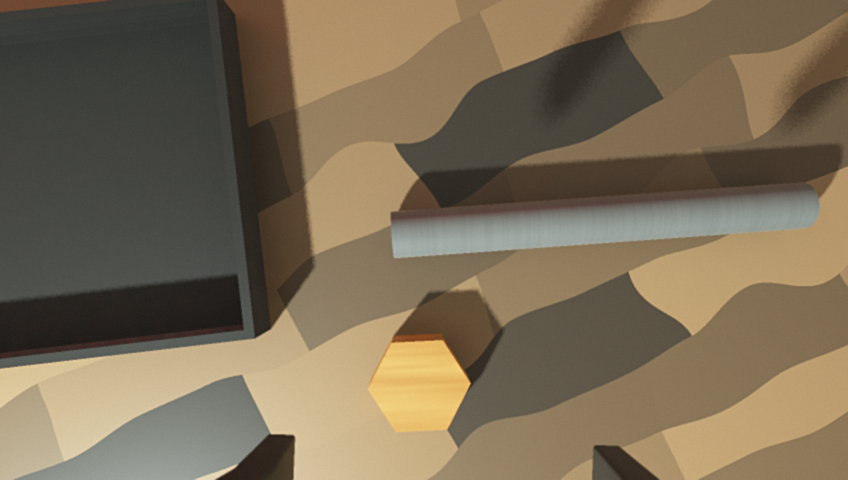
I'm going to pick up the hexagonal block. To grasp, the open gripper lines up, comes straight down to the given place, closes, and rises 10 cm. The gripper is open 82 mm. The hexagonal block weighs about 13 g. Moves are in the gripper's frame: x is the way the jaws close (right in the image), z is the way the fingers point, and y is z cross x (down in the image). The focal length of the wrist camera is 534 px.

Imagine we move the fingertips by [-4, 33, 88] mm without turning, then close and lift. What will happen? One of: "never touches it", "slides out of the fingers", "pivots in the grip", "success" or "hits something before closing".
never touches it

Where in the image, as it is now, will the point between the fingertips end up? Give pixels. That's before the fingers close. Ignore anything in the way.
[421, 459]
